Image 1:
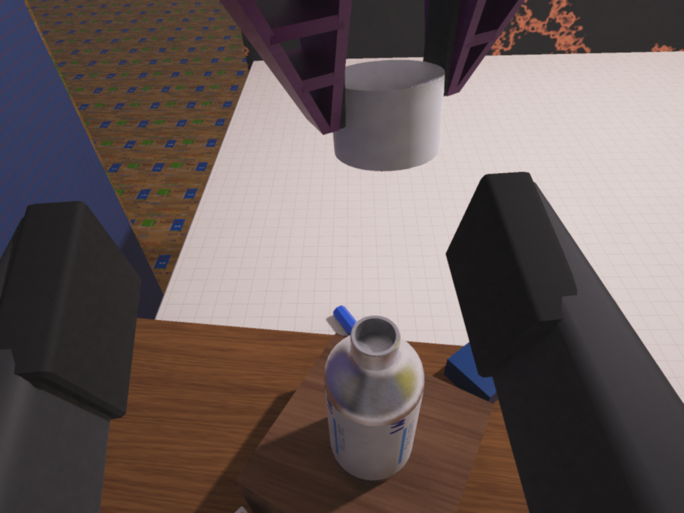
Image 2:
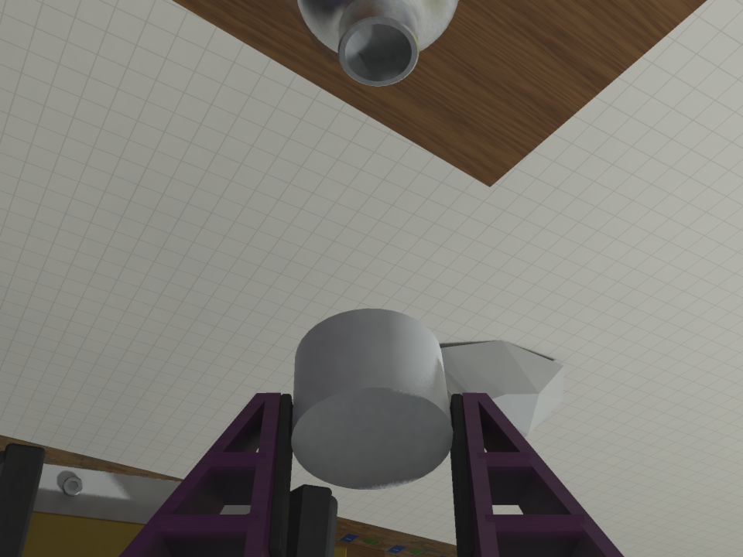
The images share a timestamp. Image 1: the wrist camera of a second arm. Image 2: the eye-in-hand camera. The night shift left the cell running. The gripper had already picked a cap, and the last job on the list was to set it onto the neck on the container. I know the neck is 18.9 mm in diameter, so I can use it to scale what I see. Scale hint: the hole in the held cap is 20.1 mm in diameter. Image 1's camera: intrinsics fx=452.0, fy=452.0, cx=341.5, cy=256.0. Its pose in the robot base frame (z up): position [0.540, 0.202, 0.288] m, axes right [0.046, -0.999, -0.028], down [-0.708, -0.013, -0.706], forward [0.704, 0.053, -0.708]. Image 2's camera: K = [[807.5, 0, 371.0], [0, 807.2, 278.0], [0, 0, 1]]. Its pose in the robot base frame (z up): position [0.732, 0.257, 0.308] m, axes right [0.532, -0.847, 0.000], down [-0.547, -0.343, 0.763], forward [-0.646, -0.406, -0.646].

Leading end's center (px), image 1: [386, 149]
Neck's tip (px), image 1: [375, 334]
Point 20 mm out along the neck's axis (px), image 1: [376, 300]
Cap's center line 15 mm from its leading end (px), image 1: [385, 84]
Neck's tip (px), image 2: [378, 53]
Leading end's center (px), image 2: [368, 361]
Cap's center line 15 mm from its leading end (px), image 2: [372, 430]
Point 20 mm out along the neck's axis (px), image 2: [378, 107]
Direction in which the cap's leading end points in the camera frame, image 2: [-0.04, -0.65, 0.76]
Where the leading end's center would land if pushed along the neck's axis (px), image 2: [369, 70]
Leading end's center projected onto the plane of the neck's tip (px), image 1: [377, 346]

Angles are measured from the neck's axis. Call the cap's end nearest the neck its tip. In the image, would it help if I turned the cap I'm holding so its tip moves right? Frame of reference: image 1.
No

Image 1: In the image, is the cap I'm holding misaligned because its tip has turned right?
Yes

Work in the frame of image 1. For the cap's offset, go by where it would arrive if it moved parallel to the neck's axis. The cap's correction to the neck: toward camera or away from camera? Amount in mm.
Away from camera, 5.0 mm.

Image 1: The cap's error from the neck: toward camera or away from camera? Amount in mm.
Toward camera, 5.0 mm.

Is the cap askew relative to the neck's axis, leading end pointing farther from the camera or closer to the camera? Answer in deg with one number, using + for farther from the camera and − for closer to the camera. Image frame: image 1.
-9

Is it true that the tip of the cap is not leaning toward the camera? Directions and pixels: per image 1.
No

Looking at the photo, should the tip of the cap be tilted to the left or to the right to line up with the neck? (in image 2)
To the right.

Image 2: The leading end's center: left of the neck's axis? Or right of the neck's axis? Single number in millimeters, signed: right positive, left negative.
-2.2
